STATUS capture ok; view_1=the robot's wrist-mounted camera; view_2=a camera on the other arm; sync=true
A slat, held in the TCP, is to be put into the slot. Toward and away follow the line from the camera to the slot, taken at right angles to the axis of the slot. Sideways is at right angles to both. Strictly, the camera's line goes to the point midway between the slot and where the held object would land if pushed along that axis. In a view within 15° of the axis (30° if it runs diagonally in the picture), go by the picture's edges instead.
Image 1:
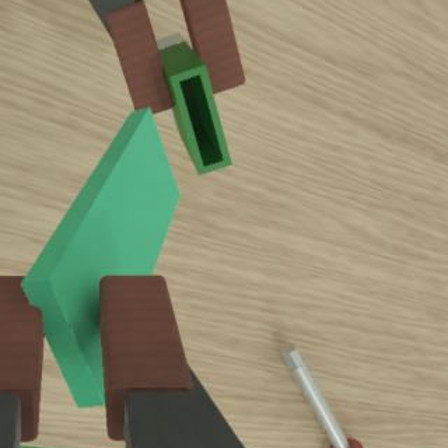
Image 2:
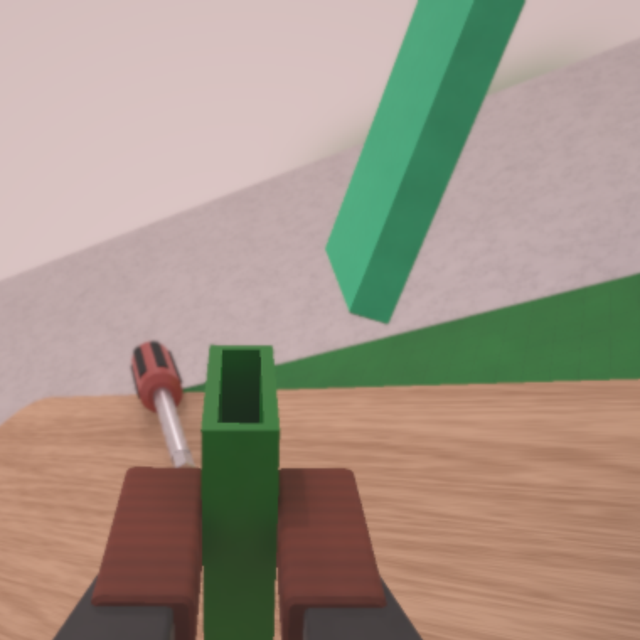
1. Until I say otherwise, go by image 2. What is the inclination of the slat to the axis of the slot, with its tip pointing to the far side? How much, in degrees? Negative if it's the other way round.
1
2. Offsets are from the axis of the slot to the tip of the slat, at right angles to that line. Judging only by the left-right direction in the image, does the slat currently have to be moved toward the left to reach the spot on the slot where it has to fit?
Yes
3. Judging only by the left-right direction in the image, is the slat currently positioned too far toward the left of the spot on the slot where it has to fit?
No
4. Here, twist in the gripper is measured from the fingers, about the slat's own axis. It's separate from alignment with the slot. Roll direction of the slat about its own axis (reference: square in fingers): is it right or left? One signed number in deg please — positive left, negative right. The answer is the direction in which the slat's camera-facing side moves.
-22
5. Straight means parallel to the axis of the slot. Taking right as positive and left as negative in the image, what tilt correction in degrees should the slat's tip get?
17°
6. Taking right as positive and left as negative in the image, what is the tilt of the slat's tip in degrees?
-17°
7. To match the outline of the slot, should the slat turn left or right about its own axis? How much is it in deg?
2° left
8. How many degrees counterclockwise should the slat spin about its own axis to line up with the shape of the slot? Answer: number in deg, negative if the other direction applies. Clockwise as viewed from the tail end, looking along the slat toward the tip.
-2
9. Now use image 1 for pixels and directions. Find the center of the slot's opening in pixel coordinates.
[201, 122]
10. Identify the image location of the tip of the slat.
[156, 154]
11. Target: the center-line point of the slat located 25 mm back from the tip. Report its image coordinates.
[133, 201]
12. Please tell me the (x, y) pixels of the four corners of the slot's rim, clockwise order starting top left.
[179, 81], [200, 74], [223, 160], [203, 167]
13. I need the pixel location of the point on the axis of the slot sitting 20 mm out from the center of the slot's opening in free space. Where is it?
[218, 148]
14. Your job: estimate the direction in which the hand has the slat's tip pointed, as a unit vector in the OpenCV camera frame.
[0.26, -0.45, 0.86]
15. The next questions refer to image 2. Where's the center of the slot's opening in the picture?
[240, 382]
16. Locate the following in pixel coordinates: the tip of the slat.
[353, 284]
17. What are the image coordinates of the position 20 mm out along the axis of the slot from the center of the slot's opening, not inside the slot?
[242, 222]
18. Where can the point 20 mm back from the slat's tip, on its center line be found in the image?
[420, 115]
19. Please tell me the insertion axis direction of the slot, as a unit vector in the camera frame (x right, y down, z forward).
[-0.01, 0.91, 0.42]
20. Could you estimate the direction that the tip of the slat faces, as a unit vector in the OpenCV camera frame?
[-0.31, 0.85, 0.42]
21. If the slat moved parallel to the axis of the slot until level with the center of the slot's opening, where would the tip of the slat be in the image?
[346, 385]
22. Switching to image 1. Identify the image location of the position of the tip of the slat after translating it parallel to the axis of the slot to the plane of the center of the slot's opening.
[149, 136]
